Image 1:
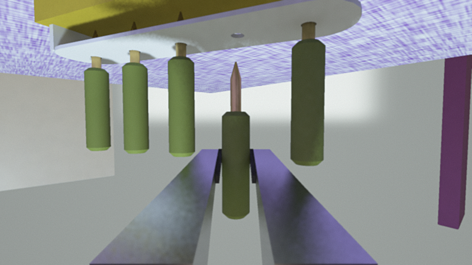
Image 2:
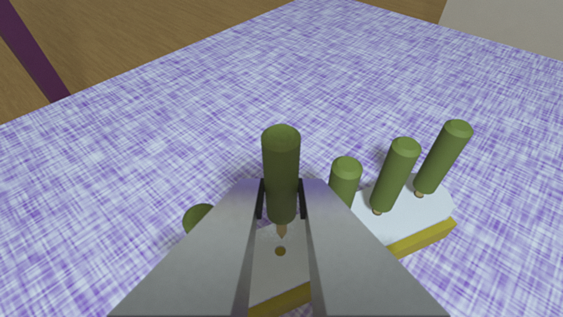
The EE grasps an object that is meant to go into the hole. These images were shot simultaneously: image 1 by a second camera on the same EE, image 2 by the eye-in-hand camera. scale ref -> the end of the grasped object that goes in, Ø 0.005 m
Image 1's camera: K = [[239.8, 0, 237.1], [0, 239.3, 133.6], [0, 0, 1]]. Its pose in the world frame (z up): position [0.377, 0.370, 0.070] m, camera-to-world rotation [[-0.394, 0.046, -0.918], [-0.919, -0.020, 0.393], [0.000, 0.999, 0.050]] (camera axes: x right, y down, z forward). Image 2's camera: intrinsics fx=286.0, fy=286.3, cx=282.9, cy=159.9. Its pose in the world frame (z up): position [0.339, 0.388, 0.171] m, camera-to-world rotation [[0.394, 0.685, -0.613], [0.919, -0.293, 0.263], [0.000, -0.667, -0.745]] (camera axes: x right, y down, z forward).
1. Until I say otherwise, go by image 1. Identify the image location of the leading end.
(235, 61)
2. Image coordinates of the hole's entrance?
(237, 35)
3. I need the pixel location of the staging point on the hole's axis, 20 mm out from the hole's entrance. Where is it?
(237, 82)
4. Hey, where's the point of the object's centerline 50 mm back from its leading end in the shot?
(235, 175)
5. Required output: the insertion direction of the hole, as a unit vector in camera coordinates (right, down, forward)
[0.00, -1.00, -0.05]
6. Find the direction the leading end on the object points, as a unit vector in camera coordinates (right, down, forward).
[0.00, -1.00, -0.05]
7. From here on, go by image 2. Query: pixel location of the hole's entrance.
(280, 250)
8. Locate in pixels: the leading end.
(281, 238)
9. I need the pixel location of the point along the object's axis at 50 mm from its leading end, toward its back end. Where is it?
(281, 171)
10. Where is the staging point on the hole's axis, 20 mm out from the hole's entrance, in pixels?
(279, 231)
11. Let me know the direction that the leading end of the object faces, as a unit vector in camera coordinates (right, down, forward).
[0.00, 0.67, 0.74]
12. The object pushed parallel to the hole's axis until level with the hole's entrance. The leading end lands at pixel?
(281, 247)
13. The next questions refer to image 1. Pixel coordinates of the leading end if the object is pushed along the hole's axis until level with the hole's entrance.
(235, 37)
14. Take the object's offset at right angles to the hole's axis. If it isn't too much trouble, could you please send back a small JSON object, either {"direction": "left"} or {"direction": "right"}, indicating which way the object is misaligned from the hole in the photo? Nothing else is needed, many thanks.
{"direction": "left"}
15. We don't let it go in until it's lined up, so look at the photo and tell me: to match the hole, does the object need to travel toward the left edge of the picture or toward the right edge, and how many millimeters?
Toward the right edge, 0.8 mm
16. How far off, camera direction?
1.5 mm too far from the camera.
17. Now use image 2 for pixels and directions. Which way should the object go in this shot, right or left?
It should go left.
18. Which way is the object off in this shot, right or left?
It's off to the right.
